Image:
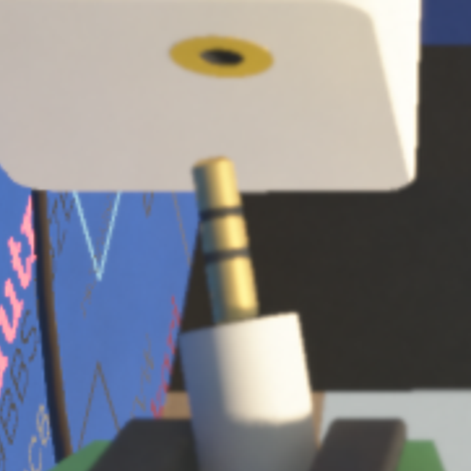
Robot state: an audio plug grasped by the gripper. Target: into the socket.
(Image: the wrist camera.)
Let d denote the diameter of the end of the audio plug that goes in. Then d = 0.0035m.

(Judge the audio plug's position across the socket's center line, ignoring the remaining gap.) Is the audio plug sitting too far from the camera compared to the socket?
No
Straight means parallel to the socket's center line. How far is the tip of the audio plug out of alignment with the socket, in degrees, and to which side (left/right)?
12.9 degrees, left
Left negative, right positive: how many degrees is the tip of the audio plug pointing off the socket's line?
-12.9°
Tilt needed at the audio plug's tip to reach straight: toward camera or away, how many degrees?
Away, 13.1°
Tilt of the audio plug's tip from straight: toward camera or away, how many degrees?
Toward, 13.1°
